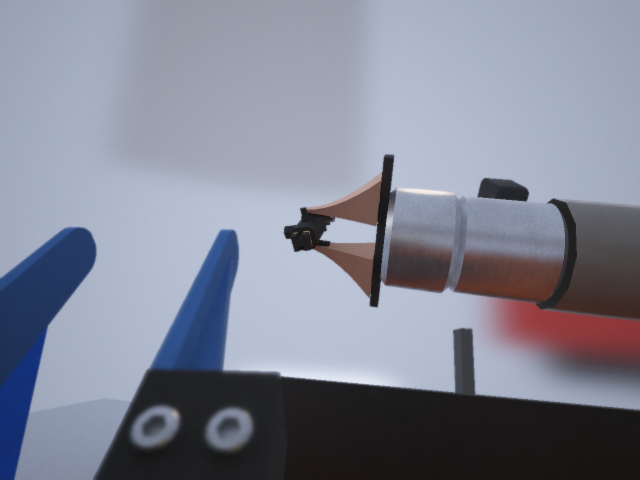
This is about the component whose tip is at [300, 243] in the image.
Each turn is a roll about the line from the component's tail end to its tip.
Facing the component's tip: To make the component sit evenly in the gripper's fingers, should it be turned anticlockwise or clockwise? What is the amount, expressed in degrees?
13° clockwise
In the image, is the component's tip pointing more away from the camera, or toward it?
toward
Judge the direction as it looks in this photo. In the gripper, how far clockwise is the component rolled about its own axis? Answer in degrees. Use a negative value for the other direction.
-13
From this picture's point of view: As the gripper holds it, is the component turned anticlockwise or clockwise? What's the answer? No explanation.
anticlockwise
